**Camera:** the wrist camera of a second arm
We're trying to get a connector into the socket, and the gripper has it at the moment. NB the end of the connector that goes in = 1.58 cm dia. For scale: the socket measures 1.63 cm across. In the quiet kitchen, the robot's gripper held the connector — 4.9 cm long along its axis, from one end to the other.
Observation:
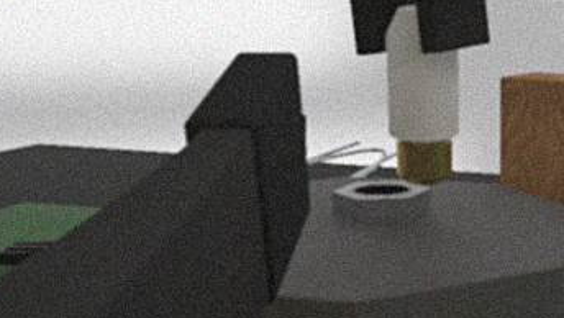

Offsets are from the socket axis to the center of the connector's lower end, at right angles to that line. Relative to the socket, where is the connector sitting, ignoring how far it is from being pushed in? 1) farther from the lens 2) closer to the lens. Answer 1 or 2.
2
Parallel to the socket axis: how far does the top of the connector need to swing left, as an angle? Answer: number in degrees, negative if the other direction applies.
-1
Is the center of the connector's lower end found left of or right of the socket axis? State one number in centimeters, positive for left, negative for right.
-1.25
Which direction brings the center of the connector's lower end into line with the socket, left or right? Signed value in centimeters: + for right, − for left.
-1.25
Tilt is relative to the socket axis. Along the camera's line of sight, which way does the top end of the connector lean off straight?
Toward the camera
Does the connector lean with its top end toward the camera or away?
toward
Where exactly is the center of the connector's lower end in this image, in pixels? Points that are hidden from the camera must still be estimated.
(424, 179)
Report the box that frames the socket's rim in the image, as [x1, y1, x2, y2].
[353, 184, 409, 195]
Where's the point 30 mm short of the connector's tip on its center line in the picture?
(423, 76)
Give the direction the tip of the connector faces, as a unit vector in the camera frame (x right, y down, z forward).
[0.00, 0.97, 0.25]
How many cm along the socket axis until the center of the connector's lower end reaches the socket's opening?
0.43 cm
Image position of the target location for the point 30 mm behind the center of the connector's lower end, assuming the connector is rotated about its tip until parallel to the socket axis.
(423, 74)
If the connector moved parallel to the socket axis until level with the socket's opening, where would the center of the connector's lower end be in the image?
(425, 194)
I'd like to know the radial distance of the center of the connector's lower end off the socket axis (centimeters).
1.47 cm
